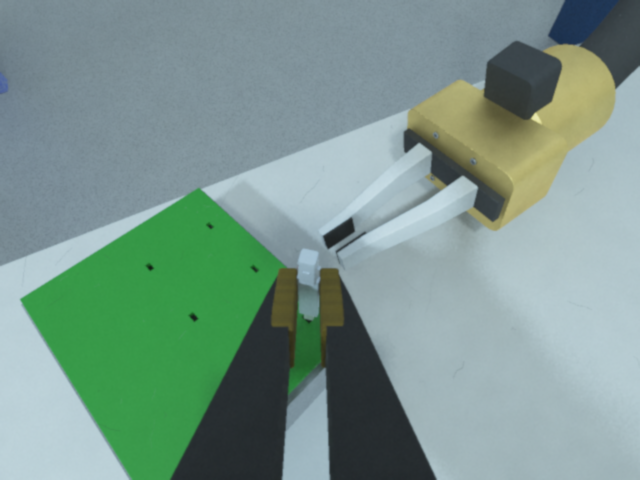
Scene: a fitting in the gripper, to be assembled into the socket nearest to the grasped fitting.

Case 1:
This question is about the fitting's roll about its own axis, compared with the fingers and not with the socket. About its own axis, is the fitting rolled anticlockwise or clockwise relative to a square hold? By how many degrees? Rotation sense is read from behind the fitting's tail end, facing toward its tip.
Can't tell exactly from this view: probably between 19 degrees clockwise and 9 degrees anticlockwise. A closer look or another angle would help.
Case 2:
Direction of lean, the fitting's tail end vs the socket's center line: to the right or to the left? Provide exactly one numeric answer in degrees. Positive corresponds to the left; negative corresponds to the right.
0
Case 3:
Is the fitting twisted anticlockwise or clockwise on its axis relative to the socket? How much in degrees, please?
Hard to tell from this view: somewhere between 6 degrees anticlockwise and 34 degrees anticlockwise. I'd look again from closer, or from another side.
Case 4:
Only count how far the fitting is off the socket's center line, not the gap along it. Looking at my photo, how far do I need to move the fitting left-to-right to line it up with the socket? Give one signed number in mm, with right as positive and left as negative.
-1 mm
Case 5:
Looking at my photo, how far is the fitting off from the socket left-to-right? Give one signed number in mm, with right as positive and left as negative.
+1 mm
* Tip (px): (308, 317)
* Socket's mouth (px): (307, 318)
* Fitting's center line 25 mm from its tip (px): (308, 298)
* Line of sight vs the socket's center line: 22 degrees
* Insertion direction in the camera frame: [-0.02, 0.55, 0.83]
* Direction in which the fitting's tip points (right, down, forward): [-0.03, 0.55, 0.84]
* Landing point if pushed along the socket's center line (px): (309, 319)
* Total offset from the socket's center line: 1 mm
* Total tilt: 0 degrees
